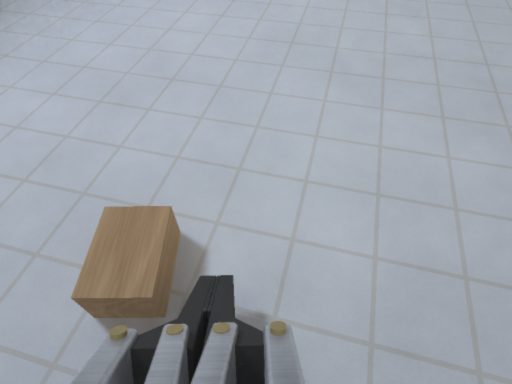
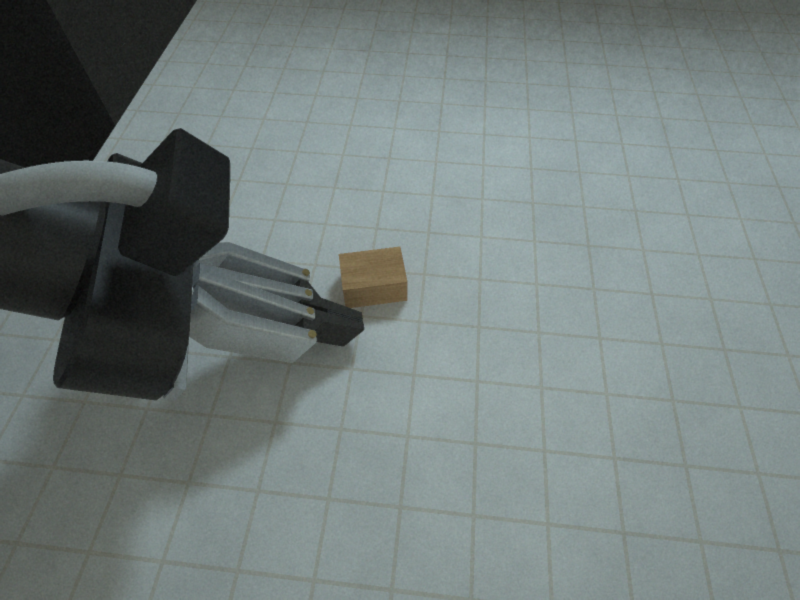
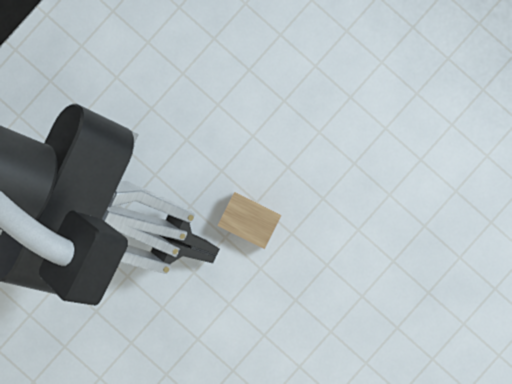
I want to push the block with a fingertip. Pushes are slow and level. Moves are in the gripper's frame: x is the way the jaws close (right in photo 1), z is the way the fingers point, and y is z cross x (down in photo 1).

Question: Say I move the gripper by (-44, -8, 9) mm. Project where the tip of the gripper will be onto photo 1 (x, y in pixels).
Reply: (114, 277)

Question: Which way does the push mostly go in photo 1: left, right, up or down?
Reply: left

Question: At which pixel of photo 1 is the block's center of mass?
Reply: (134, 260)

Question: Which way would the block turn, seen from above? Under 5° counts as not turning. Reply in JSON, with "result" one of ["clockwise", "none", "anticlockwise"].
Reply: {"result": "clockwise"}
